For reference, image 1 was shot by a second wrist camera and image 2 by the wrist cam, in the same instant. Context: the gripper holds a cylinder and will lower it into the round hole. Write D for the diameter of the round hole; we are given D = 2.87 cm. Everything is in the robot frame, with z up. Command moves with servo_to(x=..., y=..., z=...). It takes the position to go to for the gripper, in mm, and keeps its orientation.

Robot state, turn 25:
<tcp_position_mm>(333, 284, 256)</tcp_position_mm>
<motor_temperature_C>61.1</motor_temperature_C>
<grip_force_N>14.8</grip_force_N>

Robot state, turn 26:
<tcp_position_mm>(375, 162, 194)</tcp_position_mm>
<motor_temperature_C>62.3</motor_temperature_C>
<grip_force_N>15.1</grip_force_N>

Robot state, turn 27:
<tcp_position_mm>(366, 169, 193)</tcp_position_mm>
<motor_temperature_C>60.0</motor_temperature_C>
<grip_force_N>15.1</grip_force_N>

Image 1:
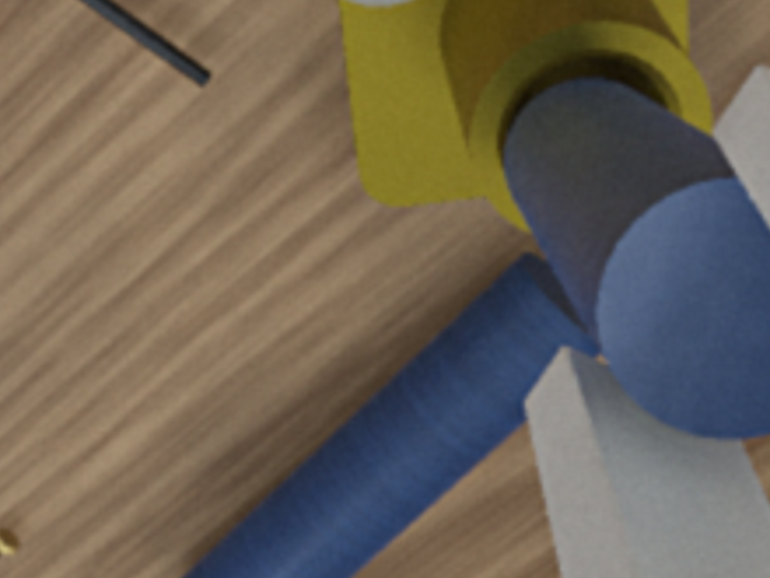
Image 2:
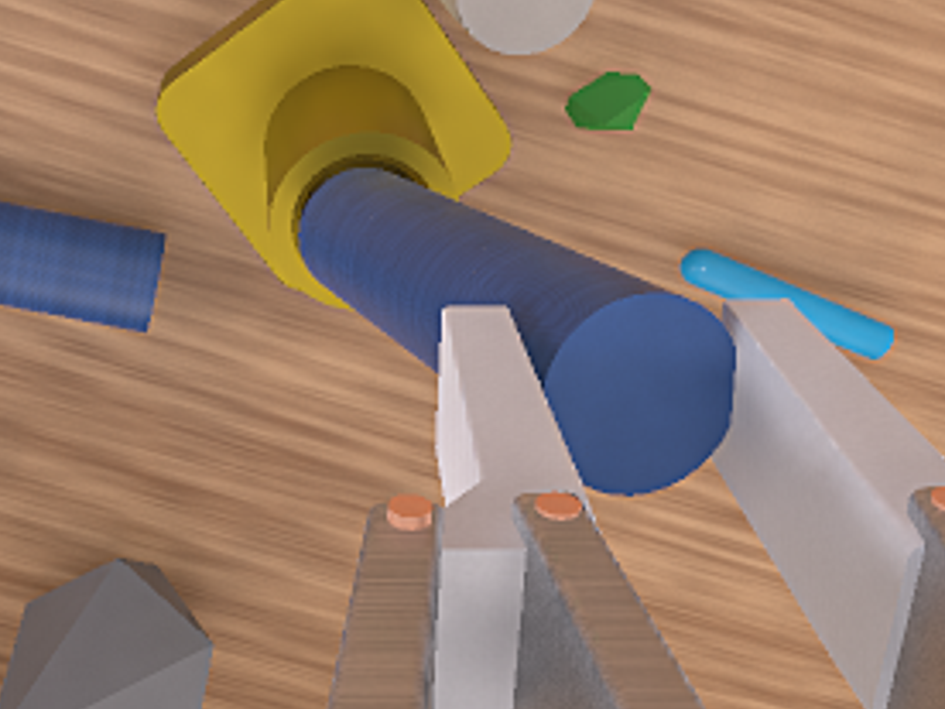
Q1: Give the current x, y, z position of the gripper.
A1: (366, 169, 193)
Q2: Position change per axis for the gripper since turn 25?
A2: (33, -115, -63)
